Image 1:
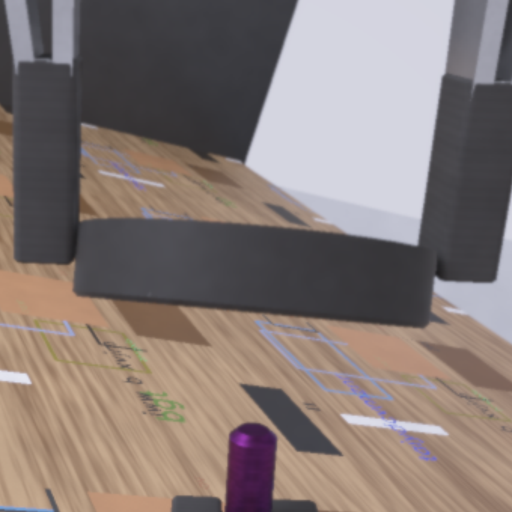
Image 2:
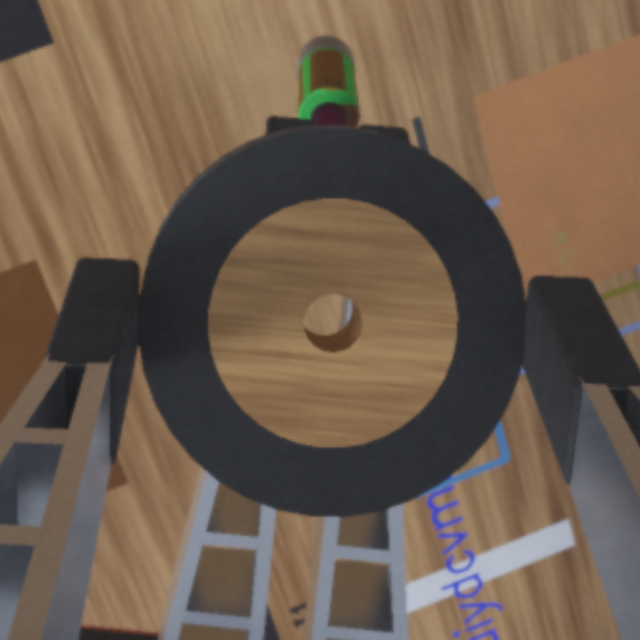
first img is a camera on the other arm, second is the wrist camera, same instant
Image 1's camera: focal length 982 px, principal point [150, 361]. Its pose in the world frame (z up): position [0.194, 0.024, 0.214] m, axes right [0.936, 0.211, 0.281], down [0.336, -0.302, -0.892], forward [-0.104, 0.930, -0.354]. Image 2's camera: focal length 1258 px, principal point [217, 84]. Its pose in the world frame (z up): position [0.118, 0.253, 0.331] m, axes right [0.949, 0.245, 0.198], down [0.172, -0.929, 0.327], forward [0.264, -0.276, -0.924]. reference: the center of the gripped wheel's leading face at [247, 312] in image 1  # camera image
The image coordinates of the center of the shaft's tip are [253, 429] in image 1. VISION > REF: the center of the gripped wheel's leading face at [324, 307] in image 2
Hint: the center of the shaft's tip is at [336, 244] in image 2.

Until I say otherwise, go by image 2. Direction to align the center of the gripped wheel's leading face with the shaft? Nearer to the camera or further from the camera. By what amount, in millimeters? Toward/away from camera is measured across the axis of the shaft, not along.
nearer, 0.2 mm
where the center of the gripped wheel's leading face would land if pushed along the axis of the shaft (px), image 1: [240, 430]
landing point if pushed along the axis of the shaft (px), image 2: [322, 246]
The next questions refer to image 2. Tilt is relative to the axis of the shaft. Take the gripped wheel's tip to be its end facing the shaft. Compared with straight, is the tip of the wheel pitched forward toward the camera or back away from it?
The tip is pitched back away from the camera.
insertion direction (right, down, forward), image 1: [-0.02, 0.93, 0.37]
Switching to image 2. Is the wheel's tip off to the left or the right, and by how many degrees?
The left, 6°
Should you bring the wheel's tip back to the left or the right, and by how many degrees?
The right, 6°
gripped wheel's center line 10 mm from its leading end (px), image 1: [253, 248]
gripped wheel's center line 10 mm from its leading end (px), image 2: [332, 321]
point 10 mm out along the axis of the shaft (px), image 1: [257, 373]
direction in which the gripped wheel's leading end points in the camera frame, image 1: [-0.09, 0.99, 0.06]
